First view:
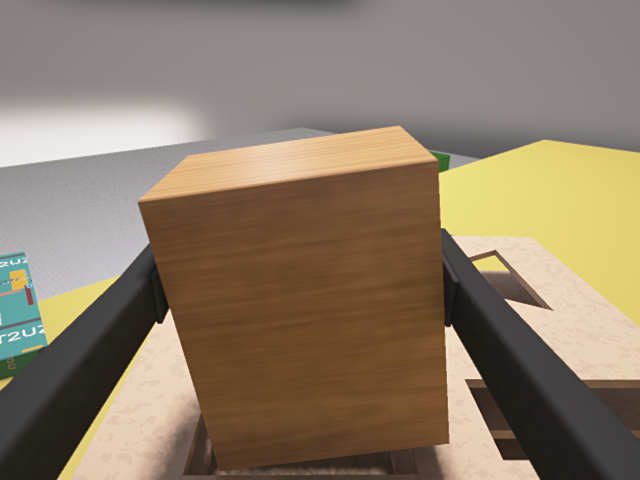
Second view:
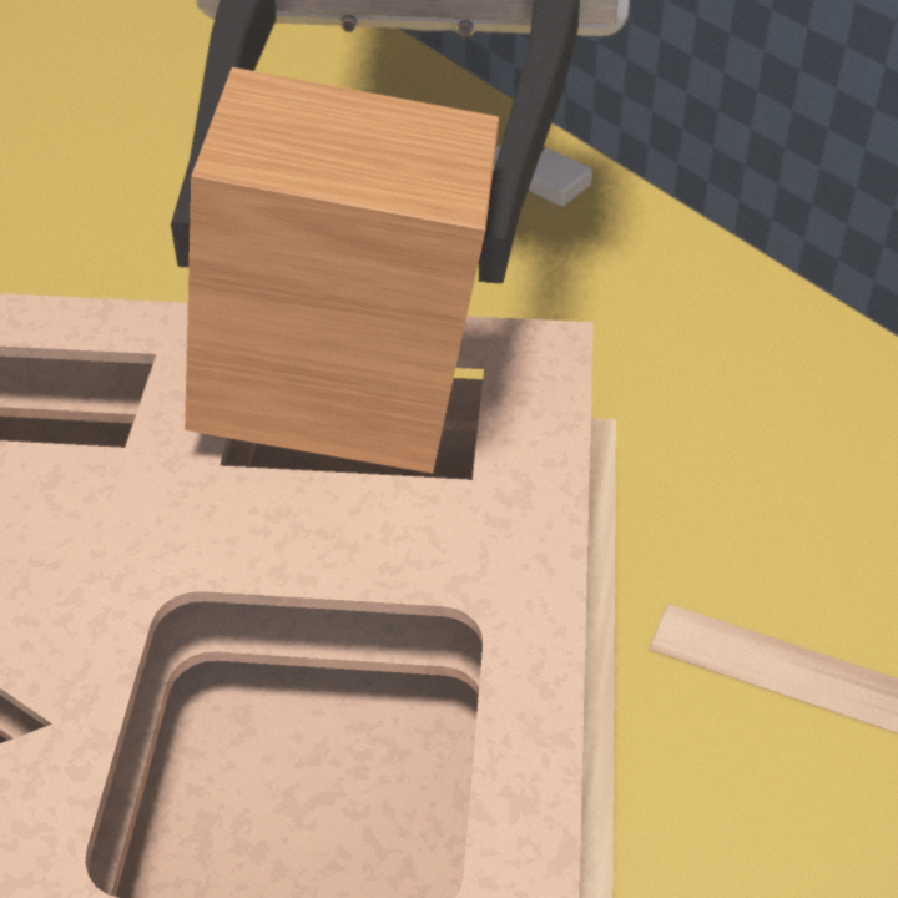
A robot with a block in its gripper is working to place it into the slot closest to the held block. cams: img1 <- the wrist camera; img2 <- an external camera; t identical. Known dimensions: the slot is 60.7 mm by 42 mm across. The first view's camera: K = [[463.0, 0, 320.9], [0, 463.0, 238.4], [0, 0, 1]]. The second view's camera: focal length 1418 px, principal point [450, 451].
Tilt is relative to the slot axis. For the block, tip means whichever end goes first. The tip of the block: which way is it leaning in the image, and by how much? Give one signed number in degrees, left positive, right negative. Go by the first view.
-9°
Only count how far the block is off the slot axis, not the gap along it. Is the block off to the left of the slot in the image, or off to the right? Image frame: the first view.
It's off to the right.
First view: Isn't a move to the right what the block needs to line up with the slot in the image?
No
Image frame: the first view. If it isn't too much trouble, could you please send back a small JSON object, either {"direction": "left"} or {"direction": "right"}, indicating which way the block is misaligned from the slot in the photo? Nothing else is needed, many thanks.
{"direction": "right"}
